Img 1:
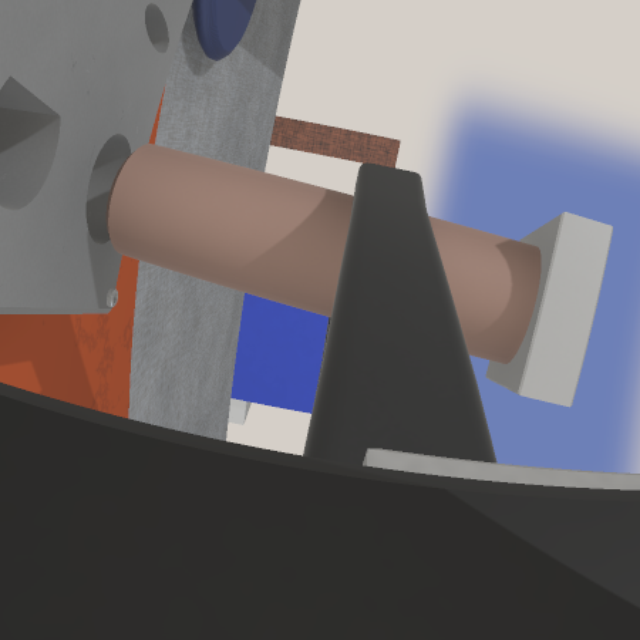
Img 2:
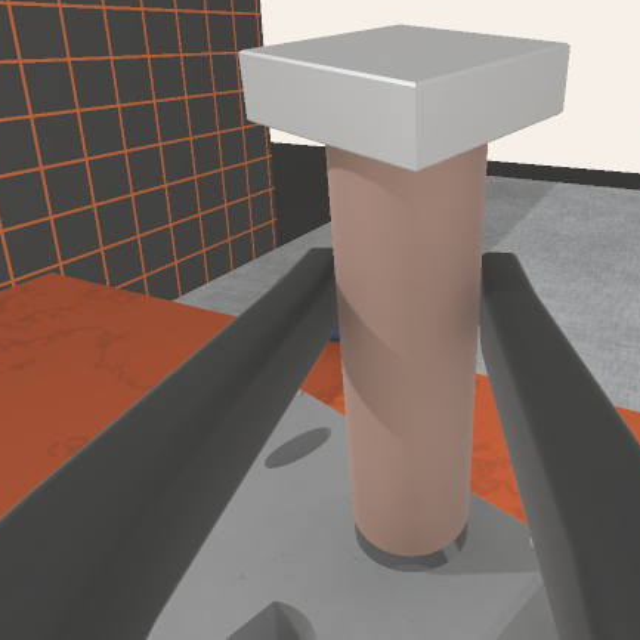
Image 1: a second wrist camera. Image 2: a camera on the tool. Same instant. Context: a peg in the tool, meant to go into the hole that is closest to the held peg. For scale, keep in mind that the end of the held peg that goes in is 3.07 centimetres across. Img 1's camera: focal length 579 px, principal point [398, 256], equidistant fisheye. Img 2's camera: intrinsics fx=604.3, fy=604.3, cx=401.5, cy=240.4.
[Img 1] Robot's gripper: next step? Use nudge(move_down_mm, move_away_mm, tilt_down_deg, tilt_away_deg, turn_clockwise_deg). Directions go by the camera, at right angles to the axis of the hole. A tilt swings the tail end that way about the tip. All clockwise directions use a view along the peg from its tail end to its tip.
nudge(-1.2, 2.0, -4, 7, 0)
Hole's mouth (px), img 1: [110, 189]
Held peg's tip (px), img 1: [132, 198]
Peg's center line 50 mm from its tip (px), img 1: [305, 246]
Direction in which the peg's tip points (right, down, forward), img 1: [-0.96, -0.26, 0.01]
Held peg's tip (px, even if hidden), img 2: [410, 508]
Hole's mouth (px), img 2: [411, 524]
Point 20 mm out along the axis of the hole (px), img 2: [411, 464]
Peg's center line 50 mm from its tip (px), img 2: [409, 357]
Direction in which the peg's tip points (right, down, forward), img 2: [0.01, 0.89, 0.46]
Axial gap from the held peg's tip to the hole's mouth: 7.8 mm
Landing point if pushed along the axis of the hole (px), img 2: [410, 531]
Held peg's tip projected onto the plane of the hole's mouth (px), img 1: [107, 193]
